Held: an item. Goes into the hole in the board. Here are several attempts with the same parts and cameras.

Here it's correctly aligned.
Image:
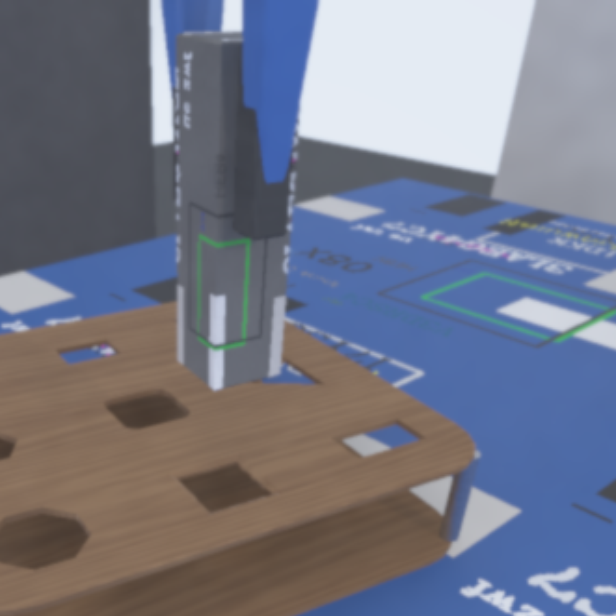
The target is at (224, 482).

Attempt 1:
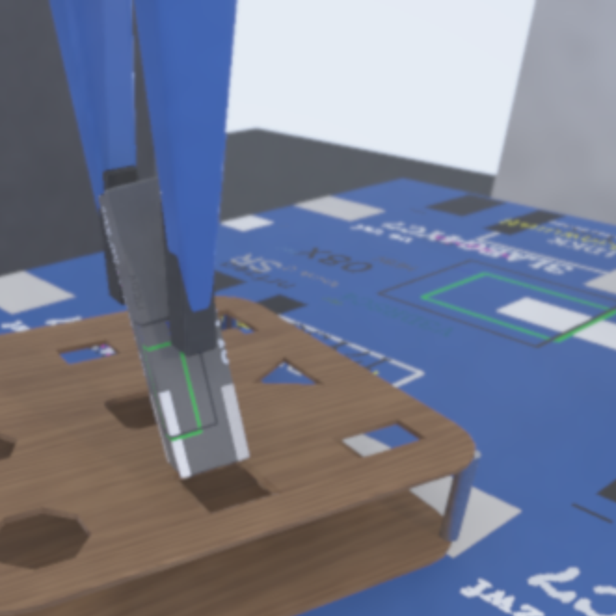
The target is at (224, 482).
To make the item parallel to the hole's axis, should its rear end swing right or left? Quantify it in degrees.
right, 14°
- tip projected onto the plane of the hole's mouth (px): (206, 483)

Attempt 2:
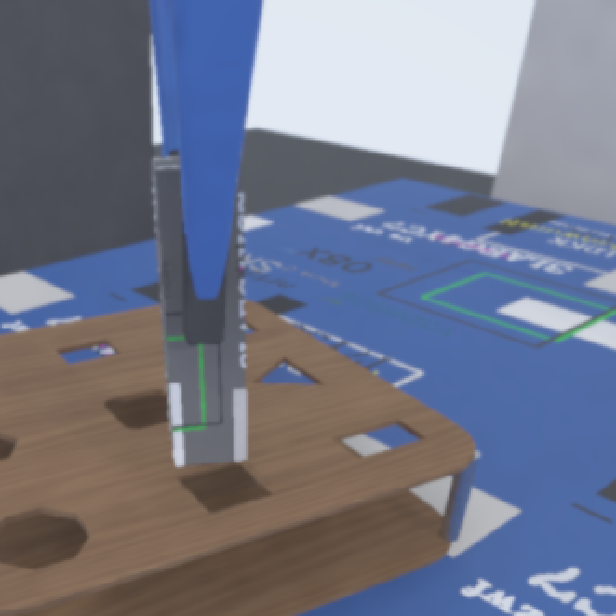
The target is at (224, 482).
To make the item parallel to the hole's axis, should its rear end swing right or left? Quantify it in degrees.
right, 3°
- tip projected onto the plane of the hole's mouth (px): (206, 482)

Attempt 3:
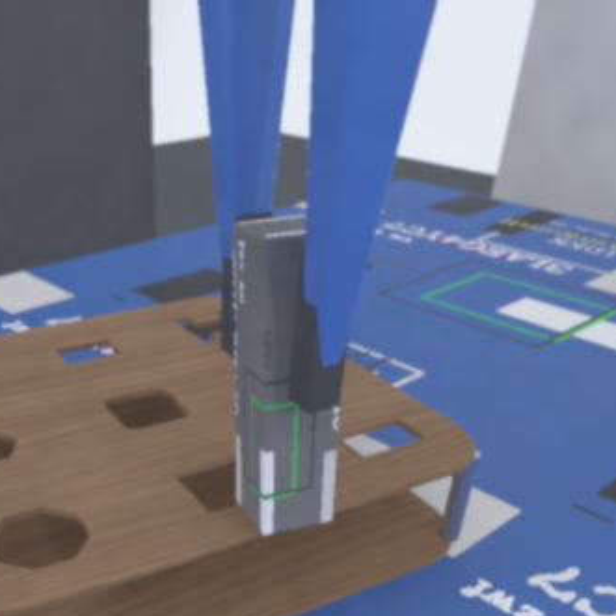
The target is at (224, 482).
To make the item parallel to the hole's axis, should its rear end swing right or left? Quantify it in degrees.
right, 3°
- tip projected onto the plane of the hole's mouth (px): (282, 515)

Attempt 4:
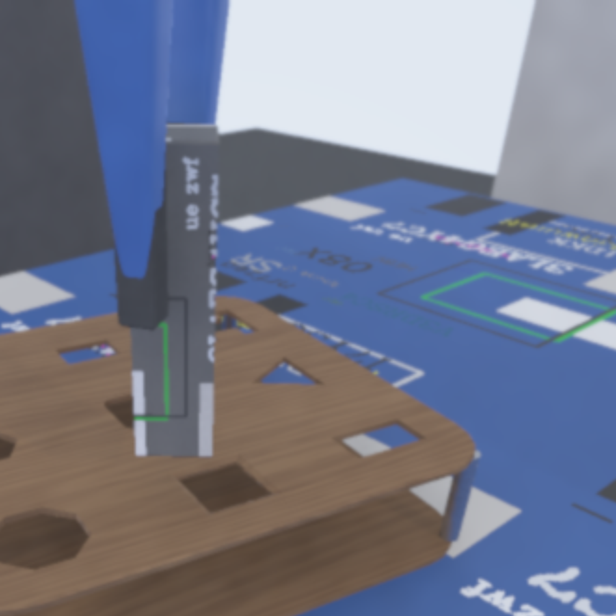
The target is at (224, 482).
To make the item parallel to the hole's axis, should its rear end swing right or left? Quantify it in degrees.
0°
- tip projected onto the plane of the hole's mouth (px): (176, 496)

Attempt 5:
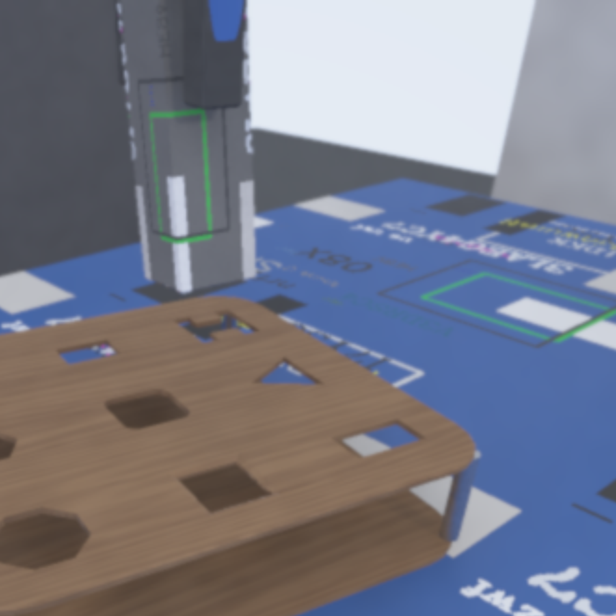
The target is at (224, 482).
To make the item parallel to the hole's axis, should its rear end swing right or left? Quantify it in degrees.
right, 5°
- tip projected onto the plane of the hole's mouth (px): (197, 489)

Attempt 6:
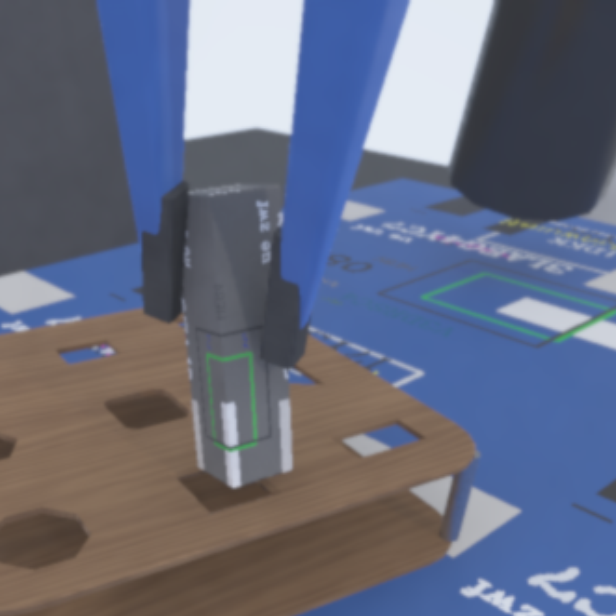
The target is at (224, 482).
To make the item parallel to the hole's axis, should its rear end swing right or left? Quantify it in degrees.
right, 6°
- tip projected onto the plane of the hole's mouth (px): (243, 482)
